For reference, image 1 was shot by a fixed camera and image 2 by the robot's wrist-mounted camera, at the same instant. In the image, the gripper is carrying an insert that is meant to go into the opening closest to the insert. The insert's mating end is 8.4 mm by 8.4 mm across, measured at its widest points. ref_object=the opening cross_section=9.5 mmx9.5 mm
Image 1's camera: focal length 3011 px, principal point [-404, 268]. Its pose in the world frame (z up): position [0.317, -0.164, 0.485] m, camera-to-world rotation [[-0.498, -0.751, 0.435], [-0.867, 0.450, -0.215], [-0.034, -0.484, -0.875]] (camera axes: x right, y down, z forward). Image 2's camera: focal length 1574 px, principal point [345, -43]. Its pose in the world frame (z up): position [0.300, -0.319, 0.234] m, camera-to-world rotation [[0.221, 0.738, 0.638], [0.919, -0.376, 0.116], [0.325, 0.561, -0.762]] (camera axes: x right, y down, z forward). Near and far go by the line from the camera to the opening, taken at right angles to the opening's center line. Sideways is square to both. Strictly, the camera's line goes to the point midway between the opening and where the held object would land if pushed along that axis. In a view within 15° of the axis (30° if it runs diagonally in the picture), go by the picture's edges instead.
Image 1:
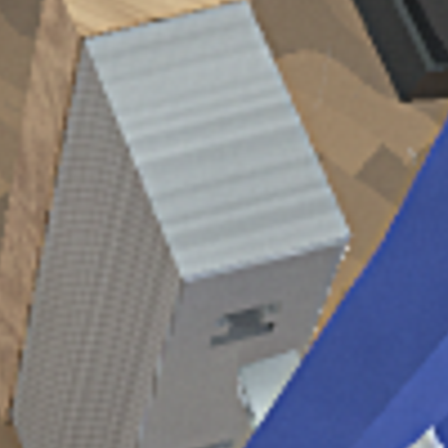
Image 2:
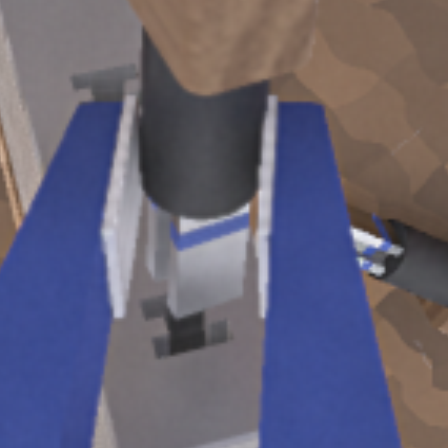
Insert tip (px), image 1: [267, 371]
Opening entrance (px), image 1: [245, 324]
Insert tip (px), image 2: [194, 283]
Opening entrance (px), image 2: [186, 320]
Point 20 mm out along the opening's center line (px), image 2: [180, 200]
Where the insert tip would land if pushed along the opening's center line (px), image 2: [196, 334]
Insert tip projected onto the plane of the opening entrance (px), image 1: [244, 317]

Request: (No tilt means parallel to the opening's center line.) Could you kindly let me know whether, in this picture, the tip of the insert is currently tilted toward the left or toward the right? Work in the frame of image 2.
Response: The tip is tilted toward the left.

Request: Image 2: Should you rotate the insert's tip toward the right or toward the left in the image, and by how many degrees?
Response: Toward the right, 4°

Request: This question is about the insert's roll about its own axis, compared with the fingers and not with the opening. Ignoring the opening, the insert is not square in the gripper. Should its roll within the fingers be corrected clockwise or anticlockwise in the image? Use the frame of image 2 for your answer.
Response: Clockwise

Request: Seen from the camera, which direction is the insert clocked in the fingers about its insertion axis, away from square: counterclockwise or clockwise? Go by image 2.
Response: counterclockwise

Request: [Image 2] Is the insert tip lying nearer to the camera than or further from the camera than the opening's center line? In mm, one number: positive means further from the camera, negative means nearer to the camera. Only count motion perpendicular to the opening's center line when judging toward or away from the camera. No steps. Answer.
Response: -2

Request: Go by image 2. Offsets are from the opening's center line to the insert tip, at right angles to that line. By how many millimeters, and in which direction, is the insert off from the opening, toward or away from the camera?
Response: 2 mm toward the camera

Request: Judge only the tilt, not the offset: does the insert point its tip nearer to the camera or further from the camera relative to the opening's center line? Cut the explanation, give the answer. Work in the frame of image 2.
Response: Further

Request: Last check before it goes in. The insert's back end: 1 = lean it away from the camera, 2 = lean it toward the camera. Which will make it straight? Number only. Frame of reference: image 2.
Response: 1

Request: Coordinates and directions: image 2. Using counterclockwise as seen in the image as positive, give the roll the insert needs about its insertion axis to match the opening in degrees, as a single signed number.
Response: -10

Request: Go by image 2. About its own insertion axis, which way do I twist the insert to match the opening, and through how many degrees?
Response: Clockwise, through 10 degrees.
